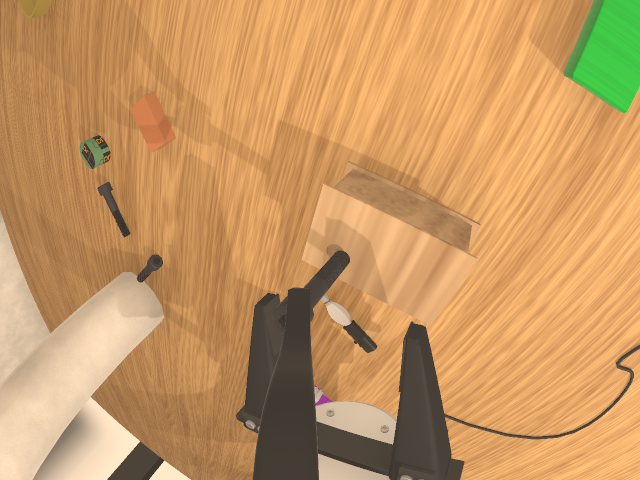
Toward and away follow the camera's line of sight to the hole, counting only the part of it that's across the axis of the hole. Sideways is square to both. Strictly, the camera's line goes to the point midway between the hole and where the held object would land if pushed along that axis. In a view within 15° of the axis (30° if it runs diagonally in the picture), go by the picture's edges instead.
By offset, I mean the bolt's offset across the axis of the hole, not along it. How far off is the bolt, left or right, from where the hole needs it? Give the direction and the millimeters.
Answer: 3.8 mm right
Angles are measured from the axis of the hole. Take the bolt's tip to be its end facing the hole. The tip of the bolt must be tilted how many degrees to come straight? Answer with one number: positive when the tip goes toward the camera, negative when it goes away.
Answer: +5°
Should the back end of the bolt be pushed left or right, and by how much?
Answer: Right, 3°
